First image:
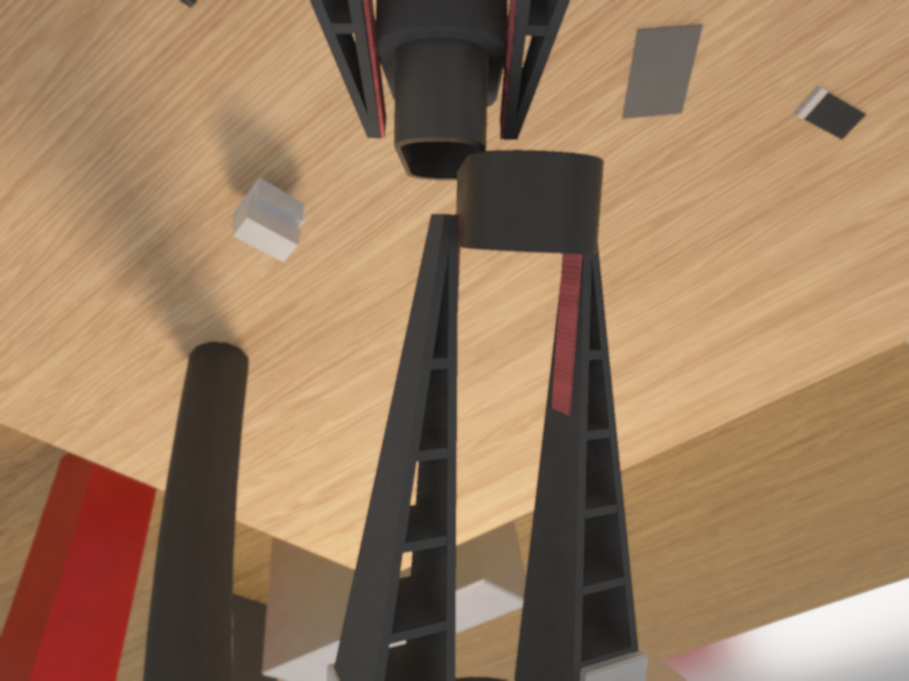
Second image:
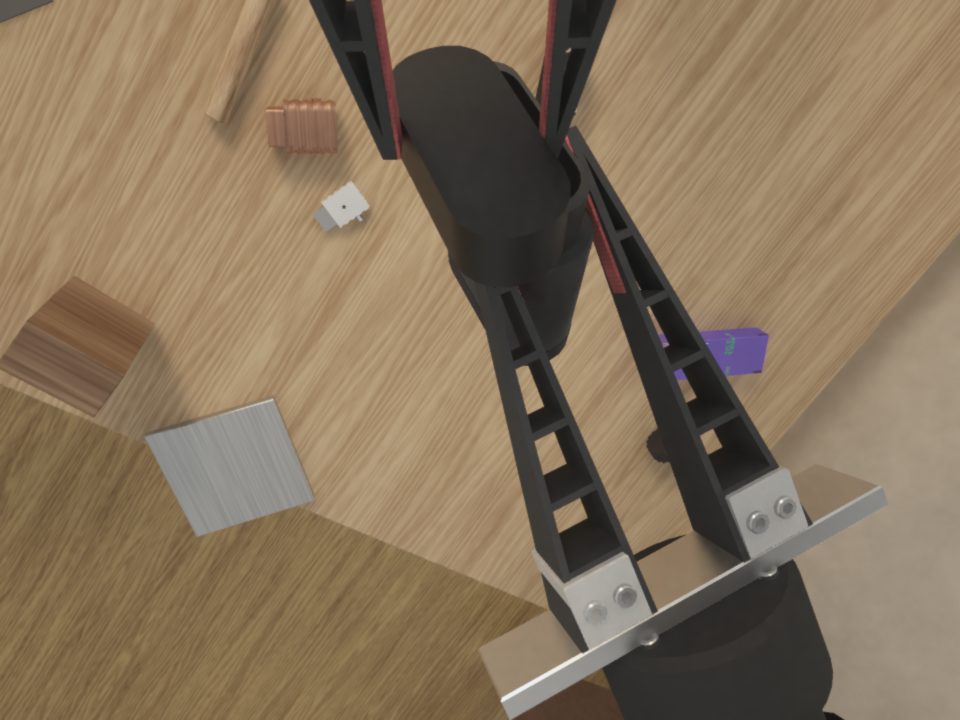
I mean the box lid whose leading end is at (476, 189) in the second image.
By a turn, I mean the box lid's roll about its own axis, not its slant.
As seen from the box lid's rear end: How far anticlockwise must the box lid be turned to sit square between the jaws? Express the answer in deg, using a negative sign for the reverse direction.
-23

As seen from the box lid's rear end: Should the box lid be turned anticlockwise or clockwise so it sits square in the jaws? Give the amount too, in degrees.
23° clockwise
